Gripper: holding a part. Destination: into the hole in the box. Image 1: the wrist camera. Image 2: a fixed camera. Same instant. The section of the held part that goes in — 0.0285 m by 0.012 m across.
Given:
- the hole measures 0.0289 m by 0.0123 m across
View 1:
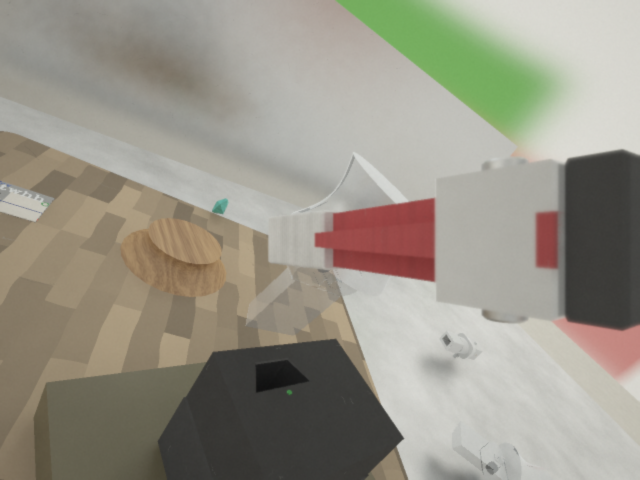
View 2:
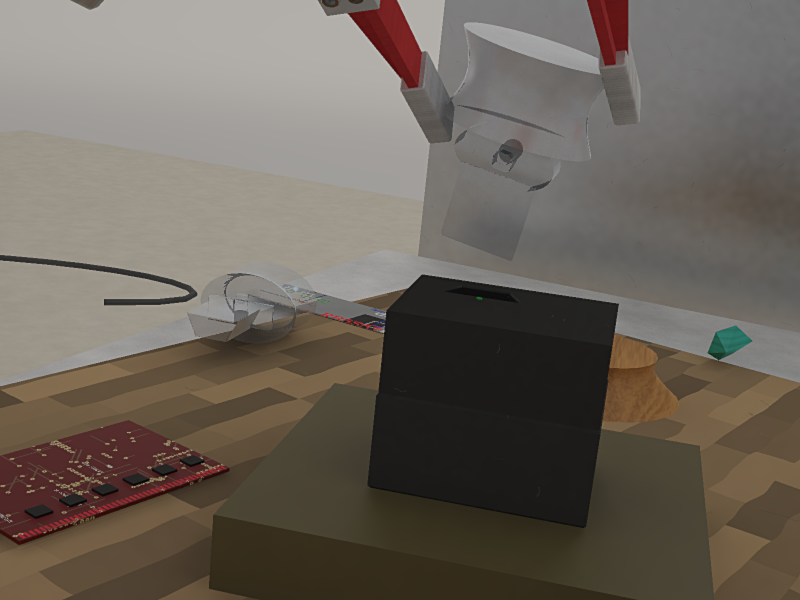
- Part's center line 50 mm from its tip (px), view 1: [351, 244]
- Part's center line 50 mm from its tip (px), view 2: [519, 116]
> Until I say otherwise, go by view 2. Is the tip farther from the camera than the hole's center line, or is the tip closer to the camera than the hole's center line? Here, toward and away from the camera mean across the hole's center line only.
Farther
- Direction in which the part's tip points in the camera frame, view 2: [-0.25, 0.87, 0.42]
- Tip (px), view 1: [266, 319]
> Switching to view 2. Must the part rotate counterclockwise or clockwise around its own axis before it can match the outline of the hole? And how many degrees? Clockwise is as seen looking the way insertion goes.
Counterclockwise, 5 degrees
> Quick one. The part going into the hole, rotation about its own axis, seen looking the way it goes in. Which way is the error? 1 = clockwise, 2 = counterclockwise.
1
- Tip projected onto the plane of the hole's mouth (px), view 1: [252, 342]
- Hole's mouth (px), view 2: [483, 292]
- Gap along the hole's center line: 14.2 mm
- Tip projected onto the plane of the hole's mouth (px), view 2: [475, 280]
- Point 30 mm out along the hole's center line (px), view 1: [314, 323]
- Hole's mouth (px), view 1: [278, 373]
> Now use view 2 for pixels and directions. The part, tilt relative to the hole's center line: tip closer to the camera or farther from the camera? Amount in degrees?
Farther, 10 degrees
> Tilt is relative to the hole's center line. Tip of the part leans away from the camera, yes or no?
Yes
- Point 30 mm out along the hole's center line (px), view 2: [493, 210]
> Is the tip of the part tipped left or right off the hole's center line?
Left
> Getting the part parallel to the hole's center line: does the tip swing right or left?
Right
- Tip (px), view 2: [480, 243]
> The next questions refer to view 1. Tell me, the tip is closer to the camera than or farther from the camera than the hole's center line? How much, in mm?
Farther, 5.9 mm
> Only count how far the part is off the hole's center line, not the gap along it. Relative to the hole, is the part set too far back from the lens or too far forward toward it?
Too far back from the lens, 5.9 mm.
